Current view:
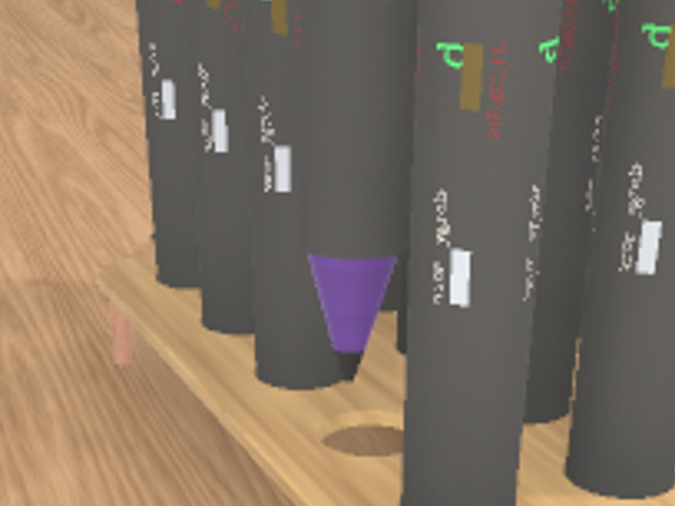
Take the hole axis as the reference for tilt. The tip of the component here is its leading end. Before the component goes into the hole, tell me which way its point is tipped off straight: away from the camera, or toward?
Toward
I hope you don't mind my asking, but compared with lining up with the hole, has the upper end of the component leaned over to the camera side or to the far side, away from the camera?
Far side
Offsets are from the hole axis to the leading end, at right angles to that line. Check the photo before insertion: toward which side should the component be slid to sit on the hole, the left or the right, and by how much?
The right, 4.2 mm
